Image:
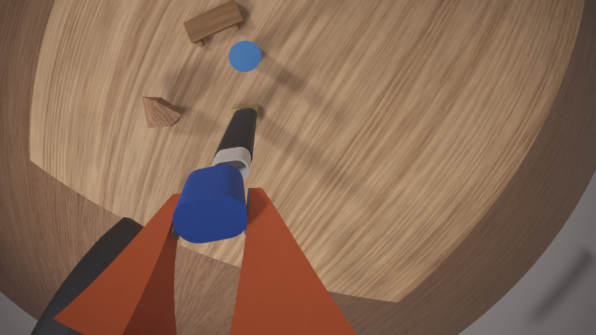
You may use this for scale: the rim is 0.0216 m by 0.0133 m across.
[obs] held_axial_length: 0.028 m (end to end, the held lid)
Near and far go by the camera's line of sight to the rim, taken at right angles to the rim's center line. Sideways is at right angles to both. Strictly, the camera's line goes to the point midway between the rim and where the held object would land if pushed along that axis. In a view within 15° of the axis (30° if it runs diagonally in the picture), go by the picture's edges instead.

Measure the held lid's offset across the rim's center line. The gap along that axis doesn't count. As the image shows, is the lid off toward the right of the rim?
No
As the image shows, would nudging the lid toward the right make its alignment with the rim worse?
No
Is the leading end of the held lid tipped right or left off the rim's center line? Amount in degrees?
left, 4.3°
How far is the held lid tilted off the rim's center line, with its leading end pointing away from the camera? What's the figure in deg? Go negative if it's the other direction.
7.6
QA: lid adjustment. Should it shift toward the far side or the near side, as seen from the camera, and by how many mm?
Far side, 9 mm
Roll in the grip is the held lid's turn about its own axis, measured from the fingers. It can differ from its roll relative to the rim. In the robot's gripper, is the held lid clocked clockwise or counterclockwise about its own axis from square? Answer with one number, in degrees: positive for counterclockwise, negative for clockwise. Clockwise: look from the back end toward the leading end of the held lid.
1.0
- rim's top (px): (229, 171)
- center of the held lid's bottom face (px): (214, 184)
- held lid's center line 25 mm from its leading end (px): (210, 216)
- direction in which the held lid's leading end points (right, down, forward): [-0.25, -0.35, 0.90]
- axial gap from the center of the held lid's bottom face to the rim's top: 30 mm
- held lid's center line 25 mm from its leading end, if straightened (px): (202, 222)
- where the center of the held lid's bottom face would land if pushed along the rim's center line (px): (224, 154)
